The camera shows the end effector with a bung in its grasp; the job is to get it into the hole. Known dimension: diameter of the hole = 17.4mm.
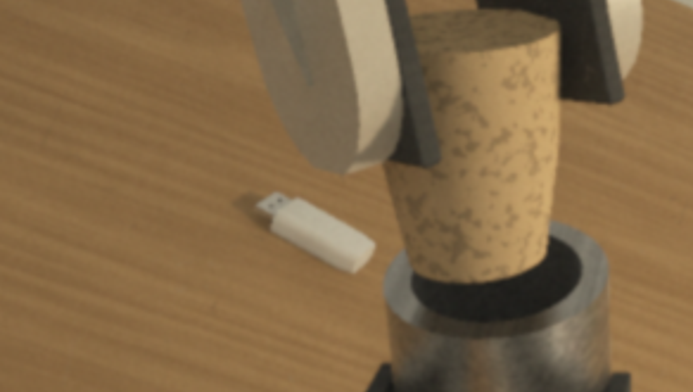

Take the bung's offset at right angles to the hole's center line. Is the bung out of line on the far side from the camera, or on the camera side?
On the camera side, 2 mm.

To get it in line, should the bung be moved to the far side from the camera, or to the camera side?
To the far side from the camera, 2 mm.

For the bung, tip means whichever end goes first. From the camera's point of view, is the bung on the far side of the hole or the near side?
The near side

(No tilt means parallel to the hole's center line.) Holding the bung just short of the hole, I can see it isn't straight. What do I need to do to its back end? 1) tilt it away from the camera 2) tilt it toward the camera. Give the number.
2

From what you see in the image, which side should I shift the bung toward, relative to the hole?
The right
